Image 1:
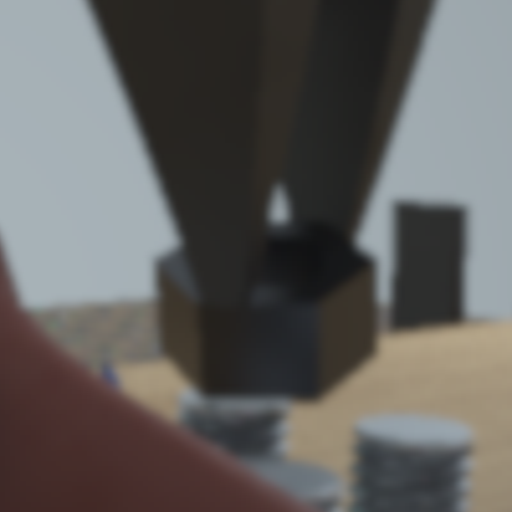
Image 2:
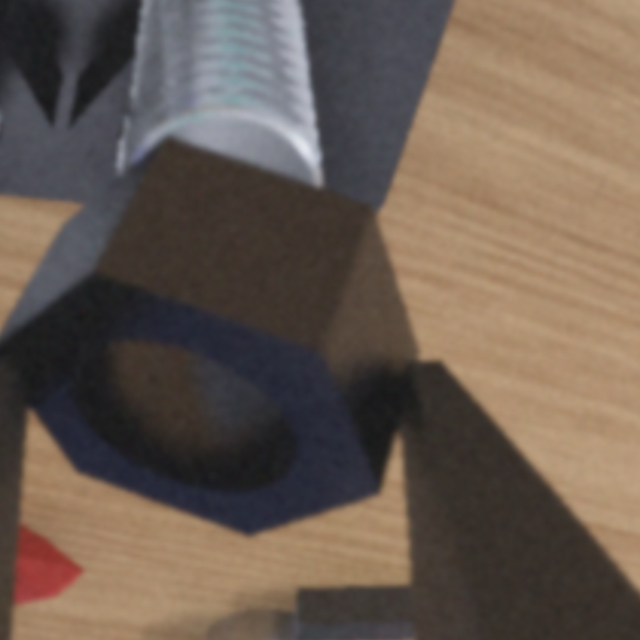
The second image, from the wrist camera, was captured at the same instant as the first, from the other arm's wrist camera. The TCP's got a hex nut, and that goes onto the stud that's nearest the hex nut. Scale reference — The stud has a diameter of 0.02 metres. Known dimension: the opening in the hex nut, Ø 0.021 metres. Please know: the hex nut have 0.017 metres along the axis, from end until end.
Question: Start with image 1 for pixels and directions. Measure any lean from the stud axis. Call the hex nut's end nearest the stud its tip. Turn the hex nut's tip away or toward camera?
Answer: toward

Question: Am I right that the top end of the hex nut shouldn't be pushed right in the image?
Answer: No

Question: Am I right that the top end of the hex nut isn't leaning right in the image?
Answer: Yes

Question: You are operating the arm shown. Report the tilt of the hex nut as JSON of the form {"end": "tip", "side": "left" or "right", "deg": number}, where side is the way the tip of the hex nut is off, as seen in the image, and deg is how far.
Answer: {"end": "tip", "side": "right", "deg": 3}

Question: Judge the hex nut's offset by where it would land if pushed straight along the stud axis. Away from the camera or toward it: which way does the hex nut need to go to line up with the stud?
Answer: away

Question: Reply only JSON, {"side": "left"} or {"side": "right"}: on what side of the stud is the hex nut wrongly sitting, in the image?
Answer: {"side": "right"}
